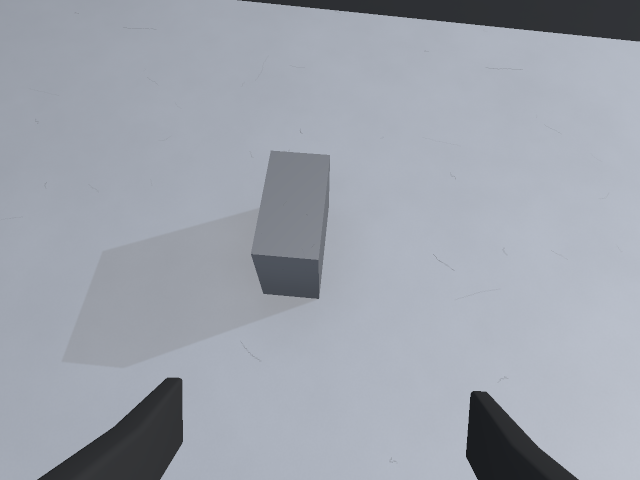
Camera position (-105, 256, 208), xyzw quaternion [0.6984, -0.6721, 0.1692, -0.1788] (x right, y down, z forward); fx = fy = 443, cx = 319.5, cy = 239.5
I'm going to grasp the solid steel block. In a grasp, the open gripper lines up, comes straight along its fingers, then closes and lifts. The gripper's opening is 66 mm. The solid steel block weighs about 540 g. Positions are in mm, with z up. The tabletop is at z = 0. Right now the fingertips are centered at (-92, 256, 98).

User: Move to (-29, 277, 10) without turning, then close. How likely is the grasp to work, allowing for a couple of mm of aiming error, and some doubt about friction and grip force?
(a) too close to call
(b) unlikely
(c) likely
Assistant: a

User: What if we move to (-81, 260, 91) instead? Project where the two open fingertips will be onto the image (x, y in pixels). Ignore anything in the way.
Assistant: (182, 369) and (439, 380)

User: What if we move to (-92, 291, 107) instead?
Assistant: (13, 399) and (317, 413)

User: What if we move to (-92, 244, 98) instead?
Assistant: (233, 414) and (520, 427)
